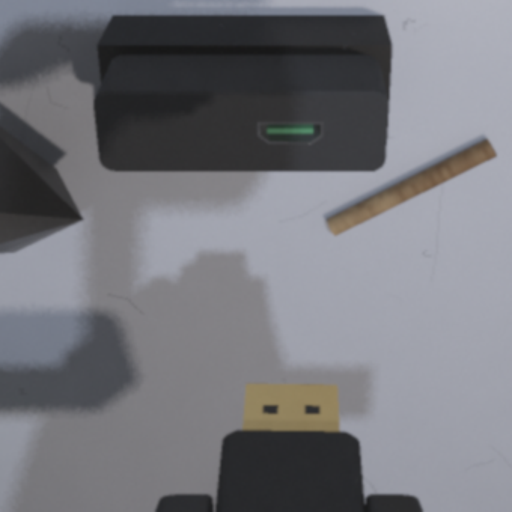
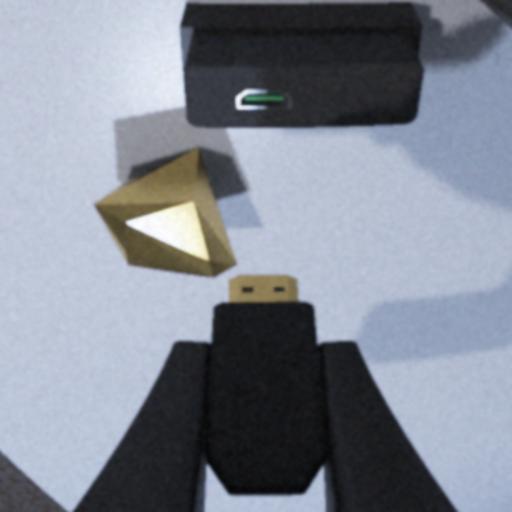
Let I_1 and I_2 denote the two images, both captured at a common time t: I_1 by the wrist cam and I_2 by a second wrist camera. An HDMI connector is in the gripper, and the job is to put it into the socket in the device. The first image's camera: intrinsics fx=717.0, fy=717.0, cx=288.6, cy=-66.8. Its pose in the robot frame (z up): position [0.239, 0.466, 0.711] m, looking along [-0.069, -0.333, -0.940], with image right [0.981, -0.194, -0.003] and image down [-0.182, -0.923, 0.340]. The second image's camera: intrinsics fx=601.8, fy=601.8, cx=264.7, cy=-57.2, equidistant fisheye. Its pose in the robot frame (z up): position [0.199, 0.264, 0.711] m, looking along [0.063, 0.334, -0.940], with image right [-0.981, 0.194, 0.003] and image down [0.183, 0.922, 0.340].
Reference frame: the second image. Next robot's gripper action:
It's lined up and straight, so push it straight in.
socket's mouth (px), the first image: (290, 132)
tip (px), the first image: (291, 393)
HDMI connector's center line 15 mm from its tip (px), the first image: (290, 498)
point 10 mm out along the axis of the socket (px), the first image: (290, 159)
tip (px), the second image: (263, 280)
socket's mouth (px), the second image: (264, 99)
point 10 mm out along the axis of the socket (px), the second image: (264, 120)
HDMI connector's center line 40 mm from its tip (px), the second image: (266, 455)
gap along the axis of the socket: 0.0669 m
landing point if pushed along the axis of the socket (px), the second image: (263, 100)
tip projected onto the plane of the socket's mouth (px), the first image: (291, 132)
